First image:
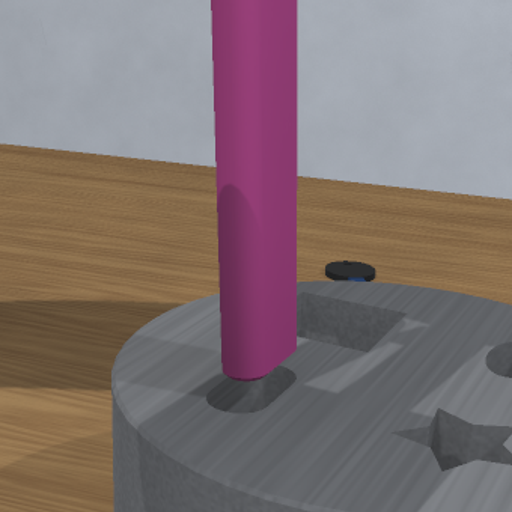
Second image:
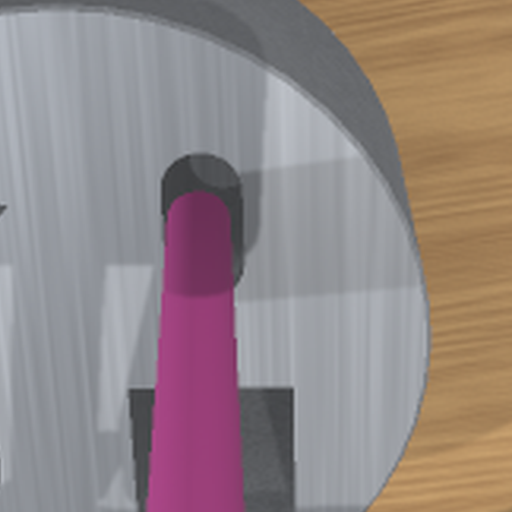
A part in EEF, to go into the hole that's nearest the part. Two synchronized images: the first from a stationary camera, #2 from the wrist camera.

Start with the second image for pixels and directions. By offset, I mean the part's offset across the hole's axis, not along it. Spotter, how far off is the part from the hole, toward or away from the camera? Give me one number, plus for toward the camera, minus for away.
-2.9 mm
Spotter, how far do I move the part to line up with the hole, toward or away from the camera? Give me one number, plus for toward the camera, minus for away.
+2.9 mm
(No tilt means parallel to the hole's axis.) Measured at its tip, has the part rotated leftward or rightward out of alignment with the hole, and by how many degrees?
Leftward, 4°
